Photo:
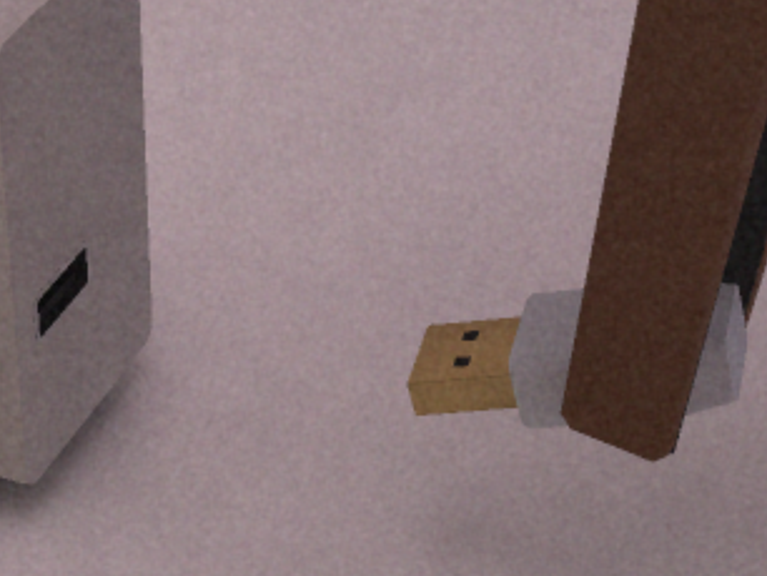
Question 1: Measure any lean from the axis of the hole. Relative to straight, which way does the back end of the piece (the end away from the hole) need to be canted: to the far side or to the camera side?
Far side
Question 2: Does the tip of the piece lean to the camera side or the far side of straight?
It leans to the far side, by 2°.
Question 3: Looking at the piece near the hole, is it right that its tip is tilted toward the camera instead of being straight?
No
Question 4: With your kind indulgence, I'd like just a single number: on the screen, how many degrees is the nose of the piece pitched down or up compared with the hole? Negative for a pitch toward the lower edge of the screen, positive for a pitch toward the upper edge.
-17°
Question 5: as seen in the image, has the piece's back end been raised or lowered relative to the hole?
it's been raised.
